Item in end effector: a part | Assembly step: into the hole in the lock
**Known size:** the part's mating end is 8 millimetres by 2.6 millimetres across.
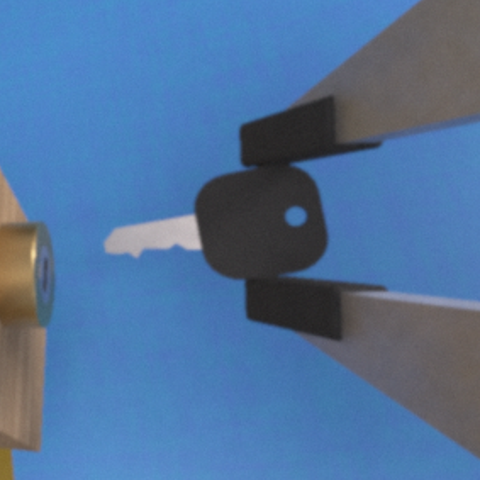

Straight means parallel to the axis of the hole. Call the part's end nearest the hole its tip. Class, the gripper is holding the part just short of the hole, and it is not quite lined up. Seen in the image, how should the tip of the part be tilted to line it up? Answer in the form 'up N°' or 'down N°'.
up 8°

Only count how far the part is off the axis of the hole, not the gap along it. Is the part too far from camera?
Yes

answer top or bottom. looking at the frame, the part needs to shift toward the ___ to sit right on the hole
bottom
